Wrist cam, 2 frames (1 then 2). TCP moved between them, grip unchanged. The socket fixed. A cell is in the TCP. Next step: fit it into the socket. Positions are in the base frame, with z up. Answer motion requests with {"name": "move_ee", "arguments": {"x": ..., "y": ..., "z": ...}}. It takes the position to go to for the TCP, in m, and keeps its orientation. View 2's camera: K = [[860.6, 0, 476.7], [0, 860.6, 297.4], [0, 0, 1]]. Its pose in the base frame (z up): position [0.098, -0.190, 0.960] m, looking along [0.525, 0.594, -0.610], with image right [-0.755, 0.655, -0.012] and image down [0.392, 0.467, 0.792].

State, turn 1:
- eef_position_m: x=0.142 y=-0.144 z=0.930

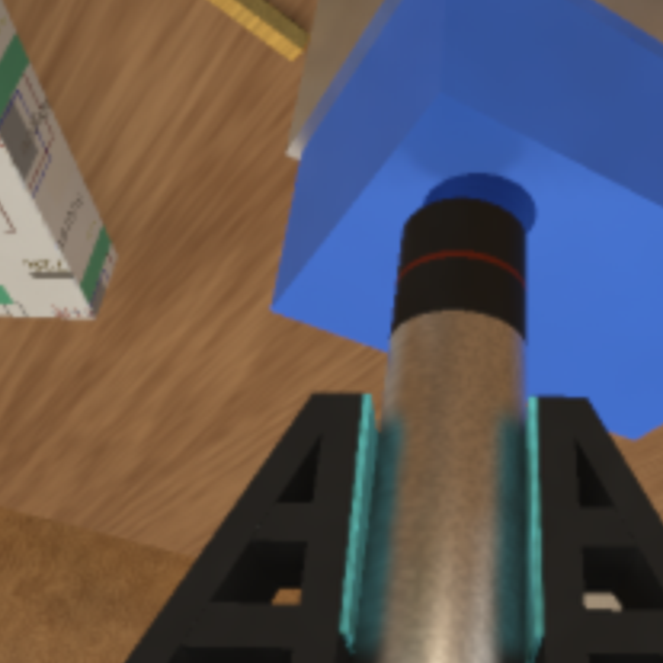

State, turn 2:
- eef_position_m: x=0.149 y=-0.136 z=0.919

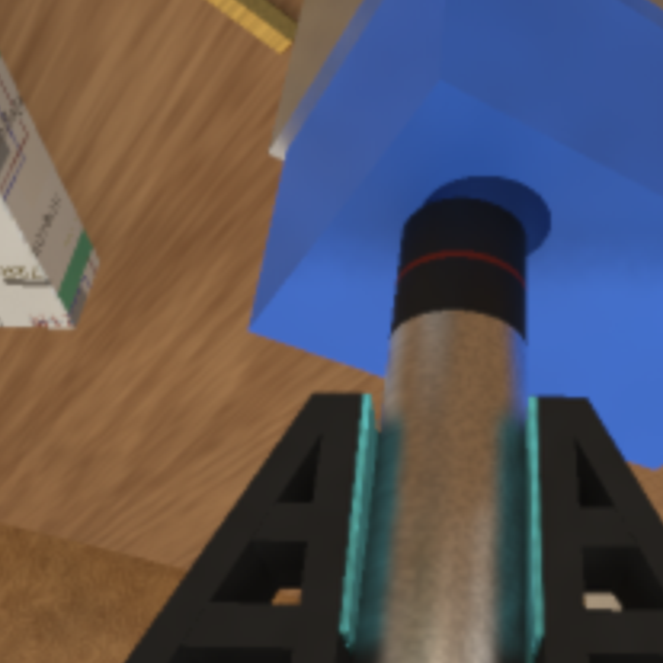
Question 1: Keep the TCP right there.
{"name": "move_ee", "arguments": {"x": 0.149, "y": -0.136, "z": 0.919}}

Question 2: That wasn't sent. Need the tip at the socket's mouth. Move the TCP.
{"name": "move_ee", "arguments": {"x": 0.146, "y": -0.136, "z": 0.918}}

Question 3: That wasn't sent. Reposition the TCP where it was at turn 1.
{"name": "move_ee", "arguments": {"x": 0.142, "y": -0.144, "z": 0.930}}
